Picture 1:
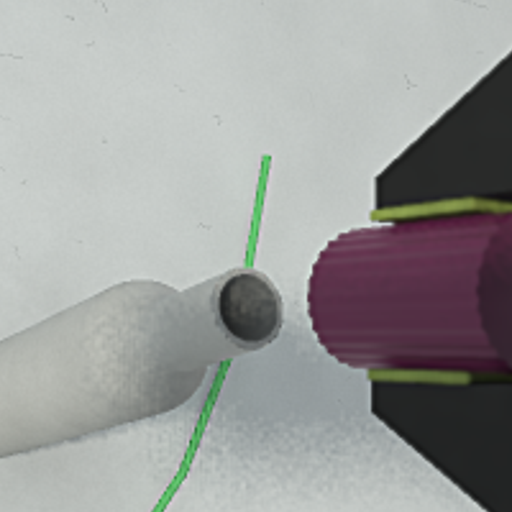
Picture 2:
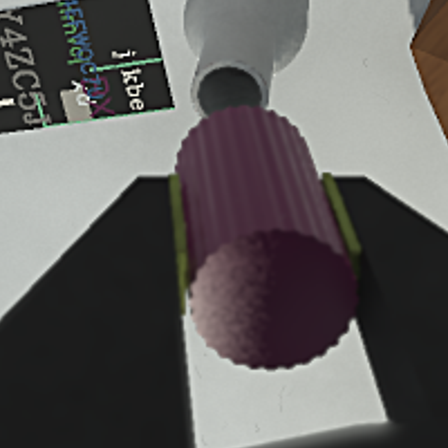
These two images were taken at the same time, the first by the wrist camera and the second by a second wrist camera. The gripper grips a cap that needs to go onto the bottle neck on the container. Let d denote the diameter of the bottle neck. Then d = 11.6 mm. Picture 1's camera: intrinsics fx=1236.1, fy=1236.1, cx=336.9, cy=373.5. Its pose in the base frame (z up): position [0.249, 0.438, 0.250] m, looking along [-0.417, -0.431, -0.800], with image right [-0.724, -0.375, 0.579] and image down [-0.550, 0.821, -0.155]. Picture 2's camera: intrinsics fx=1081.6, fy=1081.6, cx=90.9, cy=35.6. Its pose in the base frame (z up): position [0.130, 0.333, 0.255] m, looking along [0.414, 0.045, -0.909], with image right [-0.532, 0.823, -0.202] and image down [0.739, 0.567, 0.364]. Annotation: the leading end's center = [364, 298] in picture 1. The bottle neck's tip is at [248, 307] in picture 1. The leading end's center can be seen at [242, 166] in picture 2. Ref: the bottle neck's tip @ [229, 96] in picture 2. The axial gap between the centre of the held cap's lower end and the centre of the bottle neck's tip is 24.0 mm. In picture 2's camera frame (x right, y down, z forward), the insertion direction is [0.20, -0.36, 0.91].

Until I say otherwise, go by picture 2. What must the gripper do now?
Tilt the cap's rear end 10.2° left, pivoting on its leading end. Move the cap 3.5 mm left and 1.9 mm to the far side. Then guide it straight on.
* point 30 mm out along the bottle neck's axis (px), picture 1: [381, 257]
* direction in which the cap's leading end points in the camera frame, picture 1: [-0.60, -0.03, 0.80]
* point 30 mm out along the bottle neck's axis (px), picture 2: [208, 197]
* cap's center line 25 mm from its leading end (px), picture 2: [268, 278]
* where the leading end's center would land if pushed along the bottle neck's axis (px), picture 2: [254, 89]
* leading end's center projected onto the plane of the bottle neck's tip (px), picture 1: [259, 334]
